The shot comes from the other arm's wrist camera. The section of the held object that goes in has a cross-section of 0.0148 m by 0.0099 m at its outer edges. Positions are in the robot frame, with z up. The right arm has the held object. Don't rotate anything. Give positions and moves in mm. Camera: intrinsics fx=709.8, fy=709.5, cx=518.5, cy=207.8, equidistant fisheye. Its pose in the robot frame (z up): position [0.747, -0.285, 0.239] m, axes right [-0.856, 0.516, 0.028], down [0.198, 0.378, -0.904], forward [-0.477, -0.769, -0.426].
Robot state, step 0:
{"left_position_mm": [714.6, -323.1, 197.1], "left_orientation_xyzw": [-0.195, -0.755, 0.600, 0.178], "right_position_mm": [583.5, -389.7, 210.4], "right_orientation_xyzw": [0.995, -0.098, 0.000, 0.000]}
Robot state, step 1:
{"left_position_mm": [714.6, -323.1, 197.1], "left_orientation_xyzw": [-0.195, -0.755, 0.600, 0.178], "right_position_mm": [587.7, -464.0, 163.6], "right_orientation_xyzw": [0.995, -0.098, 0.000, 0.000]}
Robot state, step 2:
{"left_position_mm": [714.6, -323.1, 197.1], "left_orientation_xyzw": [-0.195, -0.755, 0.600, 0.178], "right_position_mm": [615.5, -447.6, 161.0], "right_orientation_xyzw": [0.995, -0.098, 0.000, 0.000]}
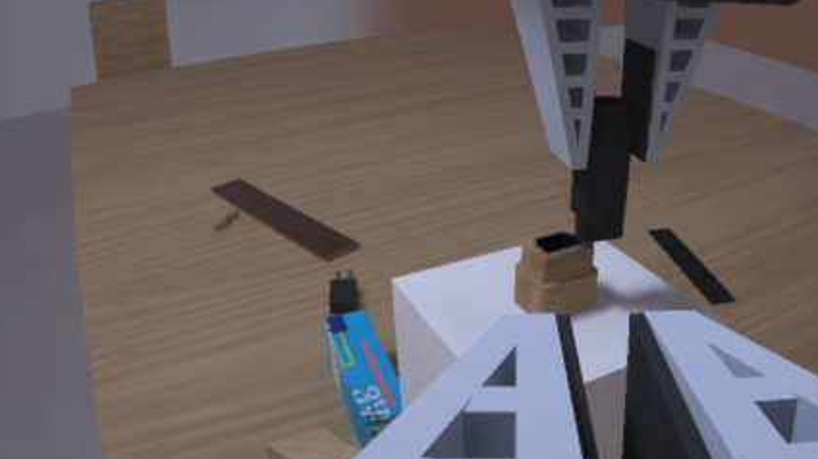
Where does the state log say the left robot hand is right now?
[714.6, -323.1, 197.1]

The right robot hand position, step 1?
[587.7, -464.0, 163.6]

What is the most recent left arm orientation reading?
[-0.195, -0.755, 0.600, 0.178]

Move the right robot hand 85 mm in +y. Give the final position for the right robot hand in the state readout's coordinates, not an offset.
[615.5, -362.6, 161.0]
